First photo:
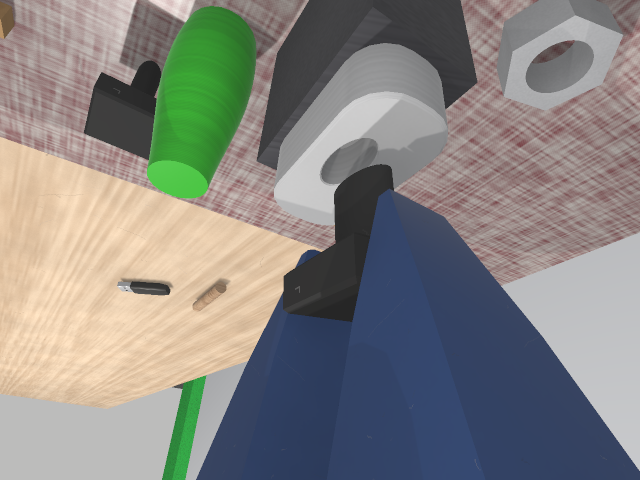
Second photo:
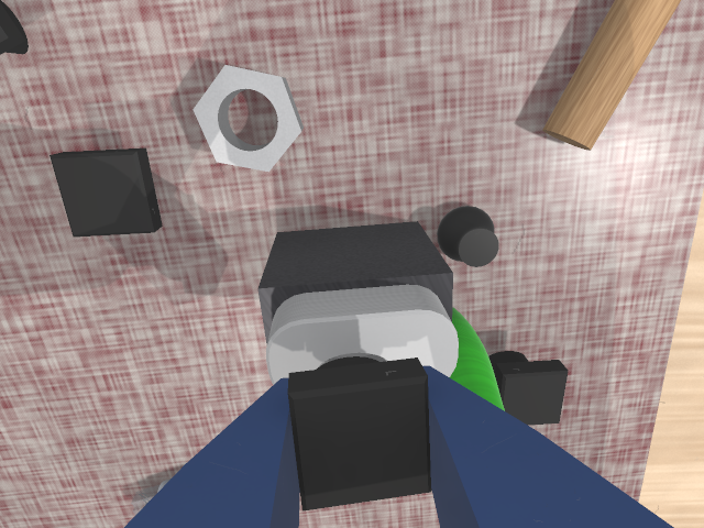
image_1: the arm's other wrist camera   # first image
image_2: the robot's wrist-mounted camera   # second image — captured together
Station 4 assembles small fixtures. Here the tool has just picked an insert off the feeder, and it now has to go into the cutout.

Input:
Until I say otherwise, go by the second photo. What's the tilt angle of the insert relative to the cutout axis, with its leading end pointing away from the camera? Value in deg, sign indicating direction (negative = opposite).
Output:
7.3
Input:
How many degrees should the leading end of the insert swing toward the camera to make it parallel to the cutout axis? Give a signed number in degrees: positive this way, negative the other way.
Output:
7.3
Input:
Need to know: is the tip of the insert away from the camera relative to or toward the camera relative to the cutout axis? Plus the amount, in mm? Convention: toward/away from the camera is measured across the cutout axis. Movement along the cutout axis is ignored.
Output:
toward, 3 mm
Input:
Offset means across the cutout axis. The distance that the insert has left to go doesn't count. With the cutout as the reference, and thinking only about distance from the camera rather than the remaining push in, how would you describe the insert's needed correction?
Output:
Further from the camera
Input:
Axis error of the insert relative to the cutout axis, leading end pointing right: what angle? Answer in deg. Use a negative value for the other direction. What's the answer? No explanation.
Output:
-3.7
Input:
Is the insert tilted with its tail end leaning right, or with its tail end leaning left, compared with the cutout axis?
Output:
right
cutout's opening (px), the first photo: (348, 163)
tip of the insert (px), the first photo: (361, 184)
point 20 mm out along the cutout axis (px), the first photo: (345, 230)
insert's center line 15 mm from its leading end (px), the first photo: (364, 240)
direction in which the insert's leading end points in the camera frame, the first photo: [-0.01, -0.91, 0.41]
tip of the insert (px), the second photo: (348, 373)
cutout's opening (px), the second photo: (353, 369)
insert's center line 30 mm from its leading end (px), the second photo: (363, 445)
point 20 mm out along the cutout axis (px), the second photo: (358, 418)
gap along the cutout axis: 6 mm
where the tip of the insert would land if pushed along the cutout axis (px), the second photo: (347, 360)
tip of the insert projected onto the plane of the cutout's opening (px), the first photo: (361, 165)
